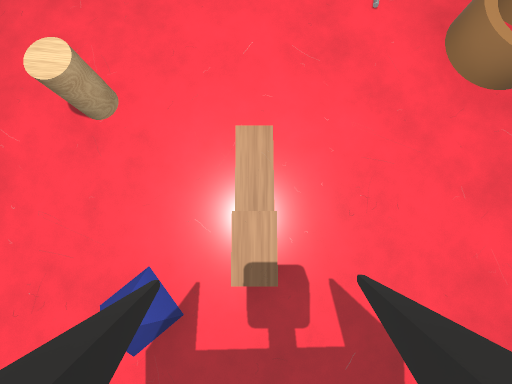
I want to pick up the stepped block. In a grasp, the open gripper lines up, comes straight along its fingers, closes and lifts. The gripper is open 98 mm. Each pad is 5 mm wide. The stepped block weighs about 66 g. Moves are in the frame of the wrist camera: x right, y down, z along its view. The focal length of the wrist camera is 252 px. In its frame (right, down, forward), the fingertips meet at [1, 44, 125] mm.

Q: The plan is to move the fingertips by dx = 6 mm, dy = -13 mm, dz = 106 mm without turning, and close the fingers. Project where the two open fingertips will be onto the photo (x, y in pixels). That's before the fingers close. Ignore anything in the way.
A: [210, 227] and [317, 224]

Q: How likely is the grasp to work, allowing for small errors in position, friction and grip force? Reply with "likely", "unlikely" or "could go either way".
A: likely

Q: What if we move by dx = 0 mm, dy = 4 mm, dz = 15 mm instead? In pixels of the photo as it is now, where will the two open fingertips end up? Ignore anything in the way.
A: [169, 281] and [346, 276]

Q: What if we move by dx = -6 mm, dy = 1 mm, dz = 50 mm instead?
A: [178, 258] and [319, 254]

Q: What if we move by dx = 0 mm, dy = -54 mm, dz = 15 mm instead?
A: [169, 176] and [346, 172]

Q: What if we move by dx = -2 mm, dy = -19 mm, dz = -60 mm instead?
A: [61, 294] and [440, 284]
